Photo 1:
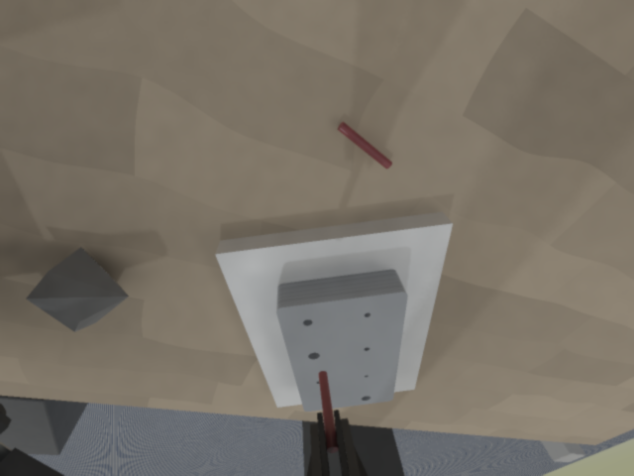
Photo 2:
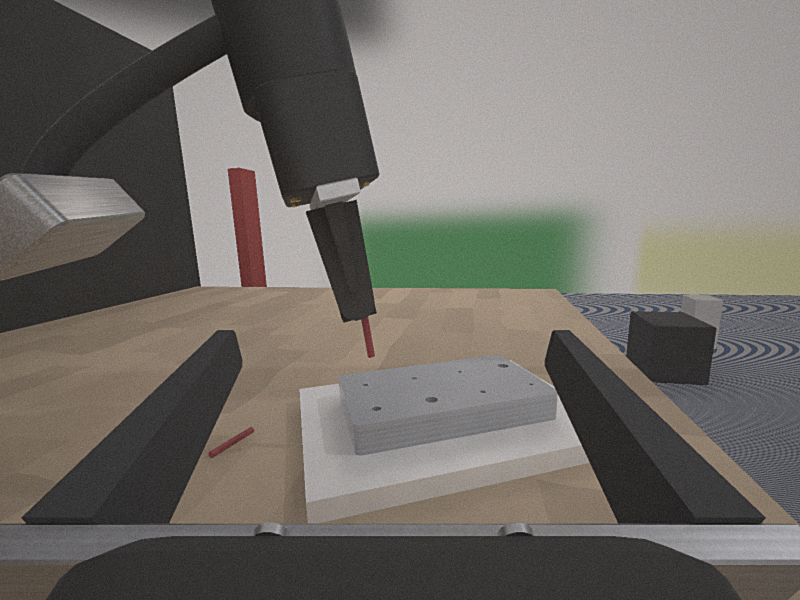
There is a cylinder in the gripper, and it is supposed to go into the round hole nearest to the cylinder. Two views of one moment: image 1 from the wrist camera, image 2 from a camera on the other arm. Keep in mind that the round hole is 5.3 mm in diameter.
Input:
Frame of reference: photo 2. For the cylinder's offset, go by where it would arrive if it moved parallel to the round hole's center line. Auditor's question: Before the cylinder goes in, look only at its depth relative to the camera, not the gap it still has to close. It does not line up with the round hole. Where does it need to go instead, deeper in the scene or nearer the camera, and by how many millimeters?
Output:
Nearer the camera, 5 mm
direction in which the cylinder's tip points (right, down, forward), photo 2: [0.15, 0.97, 0.21]
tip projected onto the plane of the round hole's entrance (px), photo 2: (373,404)
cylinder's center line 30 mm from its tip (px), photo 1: (332,448)
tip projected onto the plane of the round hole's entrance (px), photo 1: (317,321)
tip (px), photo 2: (371,356)
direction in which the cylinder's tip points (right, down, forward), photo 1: [-0.09, -0.47, 0.88]
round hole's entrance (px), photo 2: (376,408)
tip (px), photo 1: (322,373)
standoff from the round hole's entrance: 29 mm
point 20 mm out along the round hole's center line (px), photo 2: (374,375)
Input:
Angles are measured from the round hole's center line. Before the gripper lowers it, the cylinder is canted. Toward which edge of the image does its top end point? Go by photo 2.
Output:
Left
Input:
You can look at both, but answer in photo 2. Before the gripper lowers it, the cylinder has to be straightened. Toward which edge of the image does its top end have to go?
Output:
Right
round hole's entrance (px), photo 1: (307,322)
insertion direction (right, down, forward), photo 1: [-0.08, -0.58, 0.81]
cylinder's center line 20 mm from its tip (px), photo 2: (365,322)
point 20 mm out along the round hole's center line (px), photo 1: (310,356)
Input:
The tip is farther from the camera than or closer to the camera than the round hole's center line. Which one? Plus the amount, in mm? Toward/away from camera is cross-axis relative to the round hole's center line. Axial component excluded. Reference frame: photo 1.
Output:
closer, 1 mm
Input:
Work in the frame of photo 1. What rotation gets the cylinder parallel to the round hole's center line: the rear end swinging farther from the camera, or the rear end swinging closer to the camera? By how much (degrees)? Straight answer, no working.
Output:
farther, 7 deg
